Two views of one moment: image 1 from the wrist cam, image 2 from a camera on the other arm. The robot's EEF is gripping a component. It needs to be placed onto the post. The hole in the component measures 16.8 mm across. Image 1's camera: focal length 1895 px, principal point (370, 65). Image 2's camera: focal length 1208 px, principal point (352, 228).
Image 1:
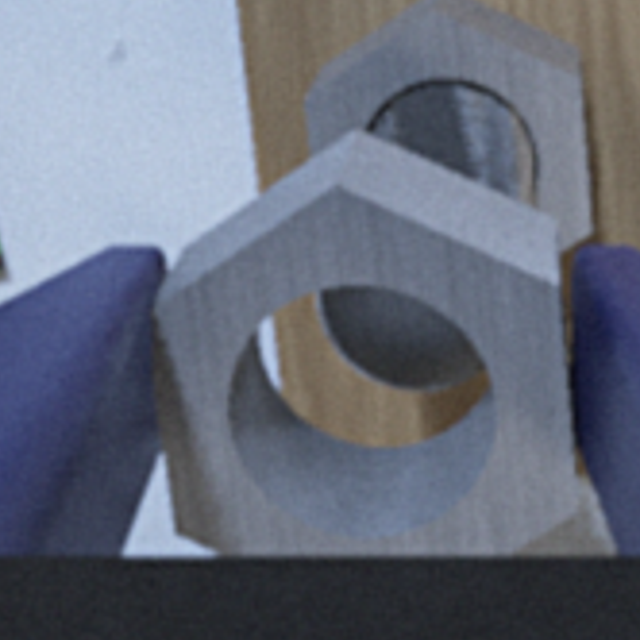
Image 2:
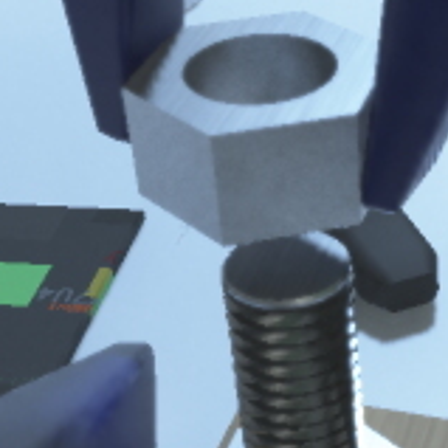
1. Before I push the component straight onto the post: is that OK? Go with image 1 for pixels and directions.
Not yet. Shift the component 0.0018 m right and 0.0009 m away from the camera. Then guide it straight on.
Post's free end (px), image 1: (416, 297)
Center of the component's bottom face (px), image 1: (379, 334)
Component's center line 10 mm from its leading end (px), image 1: (366, 390)
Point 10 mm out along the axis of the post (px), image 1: (404, 346)
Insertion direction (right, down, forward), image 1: [0.11, -0.22, 0.97]
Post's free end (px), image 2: (285, 263)
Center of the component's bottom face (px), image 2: (269, 175)
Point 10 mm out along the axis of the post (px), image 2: (278, 191)
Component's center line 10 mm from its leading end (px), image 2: (263, 97)
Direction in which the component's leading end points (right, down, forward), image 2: [0.03, 0.82, 0.57]
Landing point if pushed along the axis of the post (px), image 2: (278, 254)
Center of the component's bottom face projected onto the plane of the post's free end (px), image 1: (394, 280)

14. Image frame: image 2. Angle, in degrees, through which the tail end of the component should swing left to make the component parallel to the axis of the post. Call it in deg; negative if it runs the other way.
+1
